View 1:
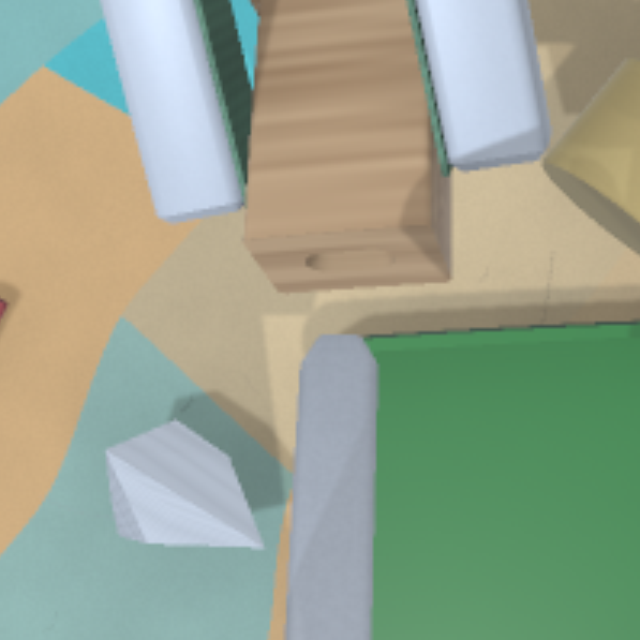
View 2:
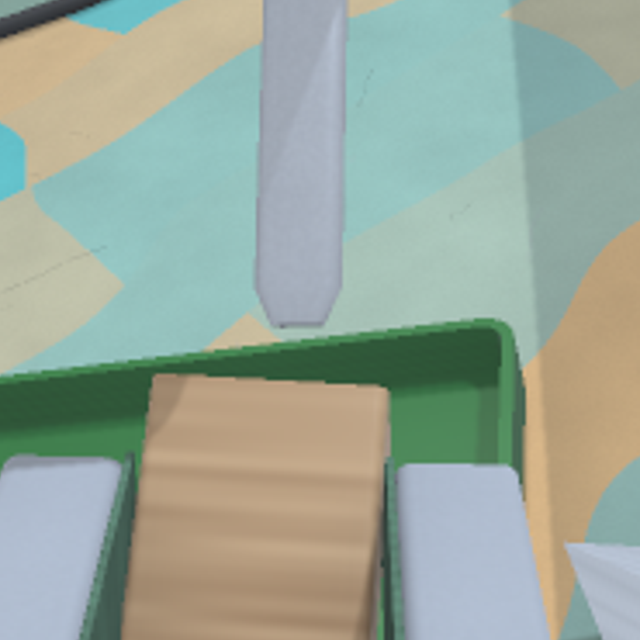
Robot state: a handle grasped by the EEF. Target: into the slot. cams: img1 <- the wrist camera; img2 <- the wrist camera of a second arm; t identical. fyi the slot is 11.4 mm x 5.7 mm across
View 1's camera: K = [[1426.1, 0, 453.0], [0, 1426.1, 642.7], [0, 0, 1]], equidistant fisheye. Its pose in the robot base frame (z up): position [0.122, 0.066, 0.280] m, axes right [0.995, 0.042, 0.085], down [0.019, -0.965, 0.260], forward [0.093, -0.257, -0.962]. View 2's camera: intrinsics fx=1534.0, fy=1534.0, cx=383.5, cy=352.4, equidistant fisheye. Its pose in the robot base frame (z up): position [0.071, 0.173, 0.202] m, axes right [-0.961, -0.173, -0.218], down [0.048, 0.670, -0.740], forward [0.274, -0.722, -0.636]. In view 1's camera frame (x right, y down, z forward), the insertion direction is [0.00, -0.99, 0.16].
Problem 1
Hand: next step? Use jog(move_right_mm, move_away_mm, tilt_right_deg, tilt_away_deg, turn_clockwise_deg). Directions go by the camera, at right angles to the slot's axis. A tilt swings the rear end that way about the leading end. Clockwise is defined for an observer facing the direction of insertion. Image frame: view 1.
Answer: jog(0.9, -1.1, 1, 15, -12)

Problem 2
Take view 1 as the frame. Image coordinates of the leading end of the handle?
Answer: x=340, y=340

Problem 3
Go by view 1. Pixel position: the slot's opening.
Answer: x=350, y=260

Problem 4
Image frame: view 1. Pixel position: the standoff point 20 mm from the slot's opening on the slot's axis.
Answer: x=346, y=412

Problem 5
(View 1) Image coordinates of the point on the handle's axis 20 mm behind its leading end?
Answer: x=334, y=479

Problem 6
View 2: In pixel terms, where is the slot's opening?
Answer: x=276, y=412

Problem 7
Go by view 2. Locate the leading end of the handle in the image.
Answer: x=297, y=325

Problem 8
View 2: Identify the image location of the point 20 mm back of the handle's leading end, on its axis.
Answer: x=301, y=141

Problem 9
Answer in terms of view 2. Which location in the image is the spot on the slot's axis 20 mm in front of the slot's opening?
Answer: x=294, y=238

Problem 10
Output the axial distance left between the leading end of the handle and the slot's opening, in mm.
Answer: 10.3

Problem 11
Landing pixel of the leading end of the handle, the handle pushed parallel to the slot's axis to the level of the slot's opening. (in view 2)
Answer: x=288, y=416

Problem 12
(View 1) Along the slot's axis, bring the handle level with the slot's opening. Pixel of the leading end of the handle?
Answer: x=342, y=264
